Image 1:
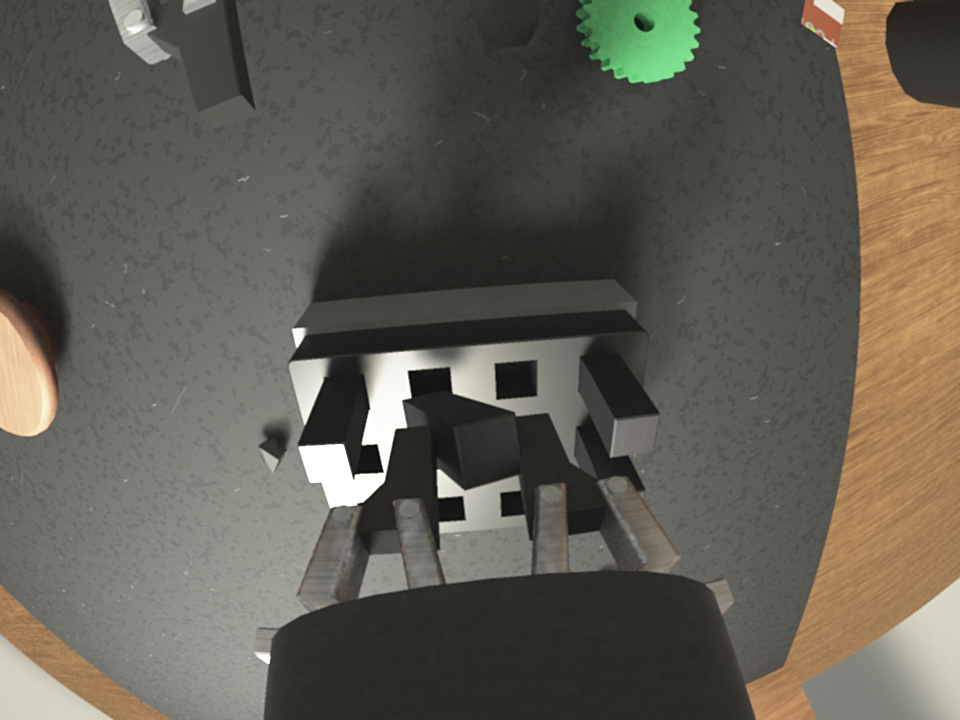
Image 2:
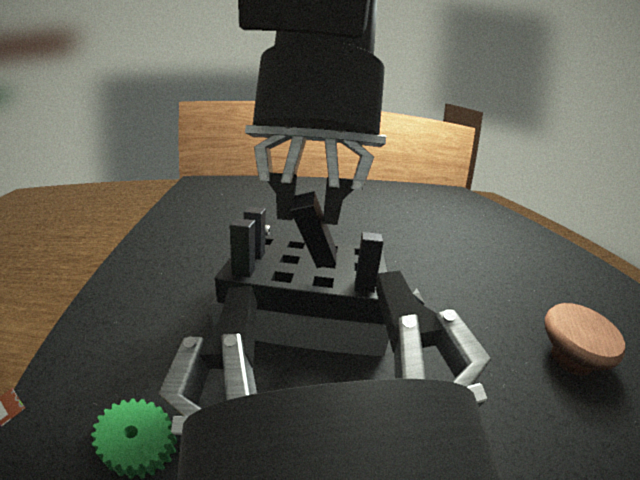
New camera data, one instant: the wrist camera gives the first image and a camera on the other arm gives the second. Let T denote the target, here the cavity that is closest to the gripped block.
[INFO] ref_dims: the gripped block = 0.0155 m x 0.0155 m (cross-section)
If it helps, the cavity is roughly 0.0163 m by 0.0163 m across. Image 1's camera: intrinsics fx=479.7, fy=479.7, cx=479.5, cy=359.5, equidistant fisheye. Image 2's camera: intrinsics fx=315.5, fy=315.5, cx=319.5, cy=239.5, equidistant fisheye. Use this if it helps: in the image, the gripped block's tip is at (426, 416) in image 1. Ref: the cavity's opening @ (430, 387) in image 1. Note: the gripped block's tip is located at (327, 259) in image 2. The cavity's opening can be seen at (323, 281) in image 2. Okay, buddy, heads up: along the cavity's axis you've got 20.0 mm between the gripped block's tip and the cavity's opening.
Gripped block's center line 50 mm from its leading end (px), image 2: (306, 210)
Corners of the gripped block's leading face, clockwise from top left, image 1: (402, 400), (442, 392), (449, 431), (410, 441)
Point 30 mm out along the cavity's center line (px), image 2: (326, 247)
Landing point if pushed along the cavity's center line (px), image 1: (427, 387)
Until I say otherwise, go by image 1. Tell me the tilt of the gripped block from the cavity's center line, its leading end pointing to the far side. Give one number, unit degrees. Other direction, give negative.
26
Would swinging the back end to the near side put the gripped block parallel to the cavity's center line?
No
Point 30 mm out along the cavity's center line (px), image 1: (429, 433)
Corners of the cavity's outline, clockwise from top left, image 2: (314, 275), (334, 278), (332, 288), (311, 285)
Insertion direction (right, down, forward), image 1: [-0.07, -0.46, 0.89]
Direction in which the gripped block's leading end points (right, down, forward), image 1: [-0.36, -0.03, 0.93]
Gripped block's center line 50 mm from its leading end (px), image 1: (477, 444)
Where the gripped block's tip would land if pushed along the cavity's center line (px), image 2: (324, 282)
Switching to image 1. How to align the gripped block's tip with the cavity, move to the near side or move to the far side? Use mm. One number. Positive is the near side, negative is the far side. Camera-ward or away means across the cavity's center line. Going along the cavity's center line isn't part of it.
0.1
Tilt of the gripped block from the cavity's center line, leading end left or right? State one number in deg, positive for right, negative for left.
-15
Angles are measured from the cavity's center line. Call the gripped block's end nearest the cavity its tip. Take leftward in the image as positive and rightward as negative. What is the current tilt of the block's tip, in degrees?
15°
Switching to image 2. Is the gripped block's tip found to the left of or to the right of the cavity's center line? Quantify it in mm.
Right, 1.2 mm
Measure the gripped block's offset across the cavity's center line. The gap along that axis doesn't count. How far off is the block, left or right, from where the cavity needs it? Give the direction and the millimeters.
1.2 mm right
